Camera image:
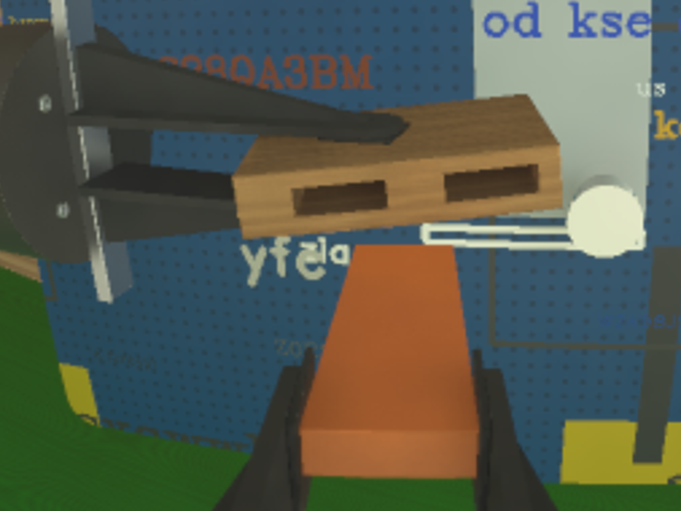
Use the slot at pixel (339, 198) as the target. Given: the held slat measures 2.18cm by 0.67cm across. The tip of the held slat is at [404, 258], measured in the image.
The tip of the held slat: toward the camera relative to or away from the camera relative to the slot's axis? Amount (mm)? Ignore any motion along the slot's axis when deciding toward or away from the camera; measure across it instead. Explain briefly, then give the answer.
Leading end at [404, 258], slot at [339, 198]
Gap along the axis ≈ 10.0 mm
Pushed straight in, it lands at [404, 241]
Its miss has a component of 35.5 px away from the camera
Scale that way ≈ 3.93 px/mm
Offset = 35.5 / 3.93 = 9.0 mm
=> Away, 9.0 mm
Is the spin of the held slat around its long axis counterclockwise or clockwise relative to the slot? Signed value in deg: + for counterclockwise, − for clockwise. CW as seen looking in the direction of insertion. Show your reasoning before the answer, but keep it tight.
Across its leading end, its midline runs from [356, 258] to [452, 258]
Matched to the slot, that would run from [356, 263] to [452, 253]
So it's rolled about 6° clockwise
=> -6
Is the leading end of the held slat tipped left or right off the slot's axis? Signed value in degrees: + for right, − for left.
+2
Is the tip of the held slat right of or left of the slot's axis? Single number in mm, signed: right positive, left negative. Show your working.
Leading end at [404, 258], slot at [339, 198]
Gap along the axis ≈ 10.0 mm
Pushed straight in, it lands at [404, 241]
Its miss has a component of 69.1 px right
Scale that way ≈ 4.26 px/mm
Offset = 69.1 / 4.26 = 16.2 mm
=> +16.2
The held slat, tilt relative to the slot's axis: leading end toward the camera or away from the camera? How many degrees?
Away, 8°
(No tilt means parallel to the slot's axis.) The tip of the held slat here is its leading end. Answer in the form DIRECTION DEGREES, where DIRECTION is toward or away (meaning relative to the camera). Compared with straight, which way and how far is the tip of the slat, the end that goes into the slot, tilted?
away 8
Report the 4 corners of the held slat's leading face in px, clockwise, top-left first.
[356, 243], [452, 244], [452, 272], [356, 272]
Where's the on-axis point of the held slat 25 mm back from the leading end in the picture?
[401, 293]
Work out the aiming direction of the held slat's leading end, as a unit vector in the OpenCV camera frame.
[0.02, -0.06, 1.00]
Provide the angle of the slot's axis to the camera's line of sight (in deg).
21°
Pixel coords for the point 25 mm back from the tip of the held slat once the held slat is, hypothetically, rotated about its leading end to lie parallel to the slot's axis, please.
[404, 310]
